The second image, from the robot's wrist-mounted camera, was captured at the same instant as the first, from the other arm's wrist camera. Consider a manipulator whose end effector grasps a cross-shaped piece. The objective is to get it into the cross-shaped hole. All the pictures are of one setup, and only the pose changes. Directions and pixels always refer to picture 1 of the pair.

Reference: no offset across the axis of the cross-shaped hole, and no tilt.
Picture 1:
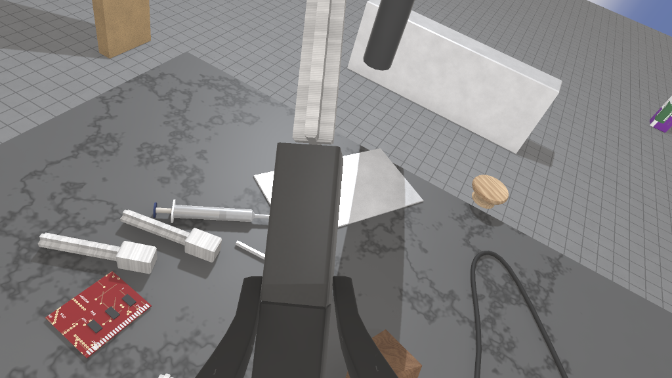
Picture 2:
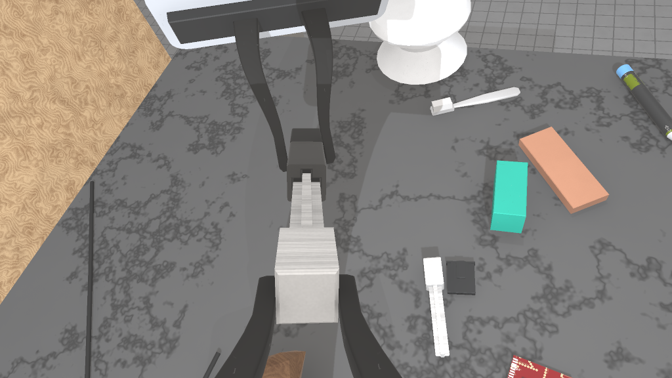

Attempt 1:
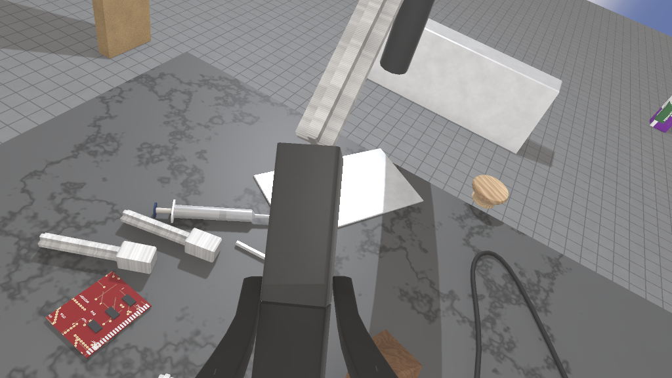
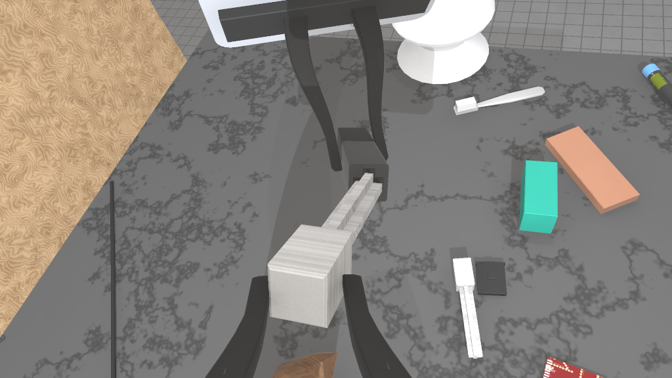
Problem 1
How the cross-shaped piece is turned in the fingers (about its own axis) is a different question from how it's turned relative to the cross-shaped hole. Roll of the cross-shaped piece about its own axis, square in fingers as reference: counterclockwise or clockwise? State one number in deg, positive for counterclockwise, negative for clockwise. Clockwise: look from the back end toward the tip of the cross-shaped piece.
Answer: 0
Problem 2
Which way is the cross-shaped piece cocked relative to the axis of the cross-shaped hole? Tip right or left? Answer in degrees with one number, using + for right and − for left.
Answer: -20
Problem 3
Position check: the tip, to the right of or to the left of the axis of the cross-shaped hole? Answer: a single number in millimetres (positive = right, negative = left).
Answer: 0
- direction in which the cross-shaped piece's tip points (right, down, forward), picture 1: [-0.42, 0.90, -0.14]
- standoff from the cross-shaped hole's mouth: 3 mm

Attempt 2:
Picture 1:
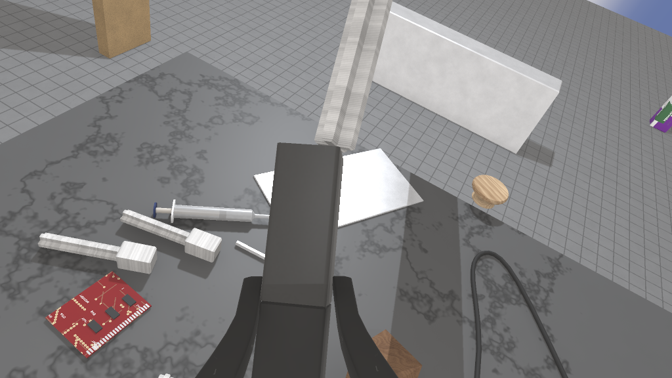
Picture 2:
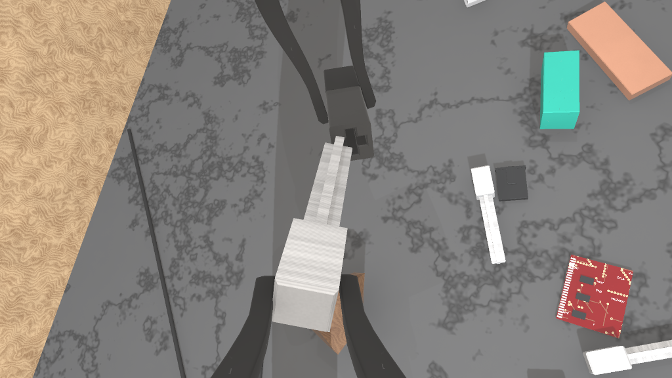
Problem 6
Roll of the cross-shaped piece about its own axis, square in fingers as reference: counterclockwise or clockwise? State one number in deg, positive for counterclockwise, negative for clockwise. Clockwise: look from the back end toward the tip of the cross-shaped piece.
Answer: -7
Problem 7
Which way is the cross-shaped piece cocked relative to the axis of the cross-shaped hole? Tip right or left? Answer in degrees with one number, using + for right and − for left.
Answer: -9
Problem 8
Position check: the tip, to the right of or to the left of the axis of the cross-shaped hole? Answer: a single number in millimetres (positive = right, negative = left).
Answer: 6
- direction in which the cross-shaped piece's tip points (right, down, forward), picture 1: [-0.25, 0.96, -0.14]
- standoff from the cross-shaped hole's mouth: 2 mm

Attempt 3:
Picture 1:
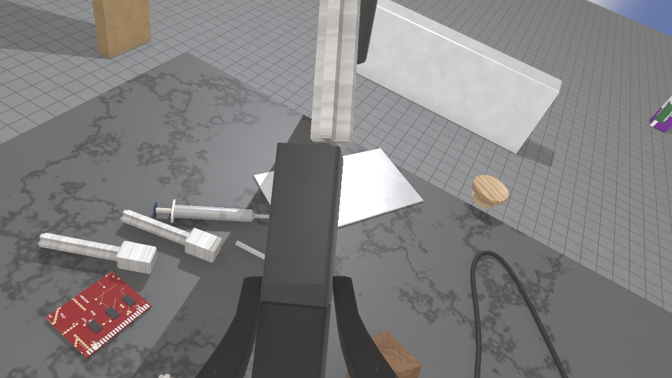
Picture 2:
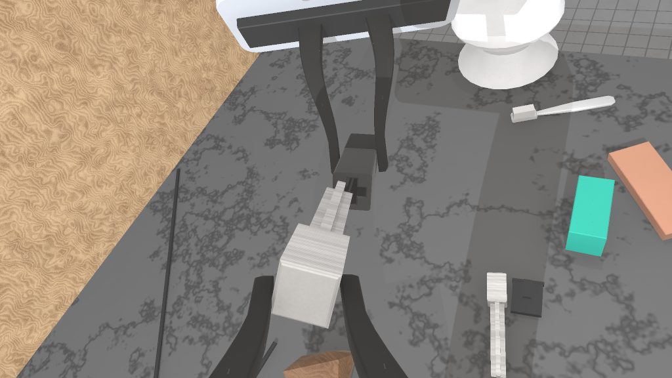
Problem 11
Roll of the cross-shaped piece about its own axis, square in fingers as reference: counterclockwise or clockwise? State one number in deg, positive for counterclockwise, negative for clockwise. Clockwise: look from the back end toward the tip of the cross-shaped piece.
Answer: -12
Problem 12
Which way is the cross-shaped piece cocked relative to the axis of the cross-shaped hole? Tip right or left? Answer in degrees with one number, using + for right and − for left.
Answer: 1
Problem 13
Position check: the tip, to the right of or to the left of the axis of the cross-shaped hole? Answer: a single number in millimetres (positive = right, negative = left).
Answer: 5
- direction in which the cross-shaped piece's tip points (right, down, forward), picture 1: [-0.06, 0.99, -0.11]
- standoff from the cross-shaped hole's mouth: 3 mm

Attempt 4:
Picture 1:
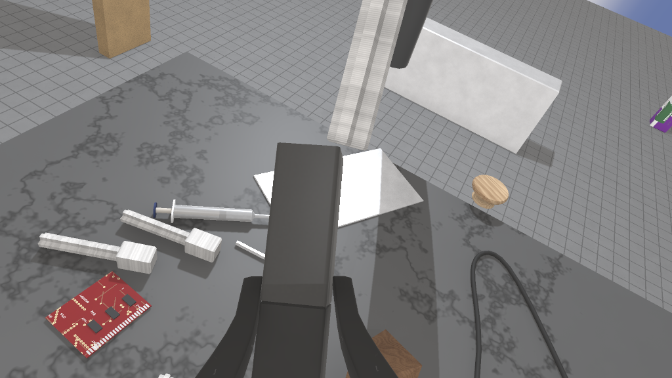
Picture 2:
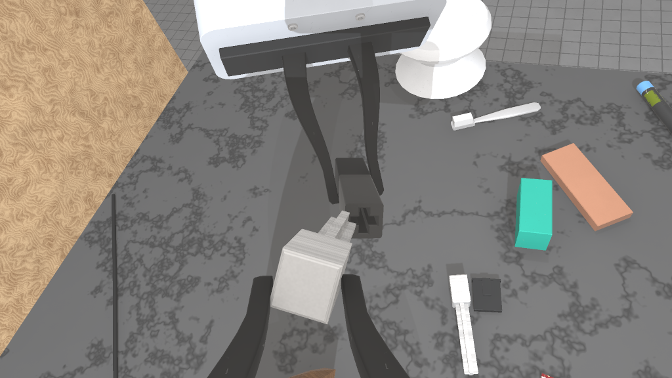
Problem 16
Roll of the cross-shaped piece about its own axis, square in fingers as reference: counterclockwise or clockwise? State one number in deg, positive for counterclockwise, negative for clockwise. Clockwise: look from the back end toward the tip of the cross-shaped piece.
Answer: -15
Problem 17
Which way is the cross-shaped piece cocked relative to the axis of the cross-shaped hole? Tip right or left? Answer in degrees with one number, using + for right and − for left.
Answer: -9
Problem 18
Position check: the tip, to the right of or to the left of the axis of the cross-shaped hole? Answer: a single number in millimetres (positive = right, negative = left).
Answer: 9
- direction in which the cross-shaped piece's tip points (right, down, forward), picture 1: [-0.25, 0.96, 0.08]
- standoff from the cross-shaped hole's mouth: 2 mm

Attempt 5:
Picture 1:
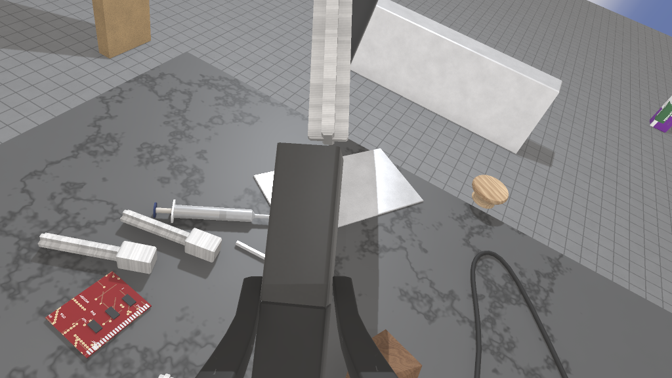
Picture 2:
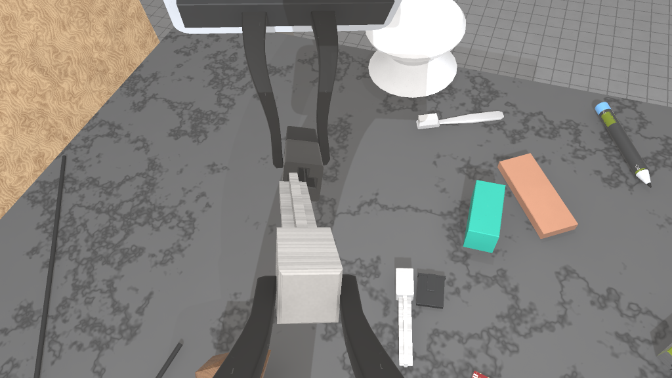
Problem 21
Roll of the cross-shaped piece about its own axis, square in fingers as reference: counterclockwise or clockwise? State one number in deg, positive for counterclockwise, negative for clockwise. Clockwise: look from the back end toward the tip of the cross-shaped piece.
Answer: -3
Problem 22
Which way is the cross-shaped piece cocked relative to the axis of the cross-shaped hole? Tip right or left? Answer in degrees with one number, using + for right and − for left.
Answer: 3
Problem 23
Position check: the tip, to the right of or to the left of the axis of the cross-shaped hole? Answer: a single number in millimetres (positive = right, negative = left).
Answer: 4
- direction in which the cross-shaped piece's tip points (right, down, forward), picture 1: [-0.03, 0.99, -0.16]
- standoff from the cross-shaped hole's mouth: 4 mm
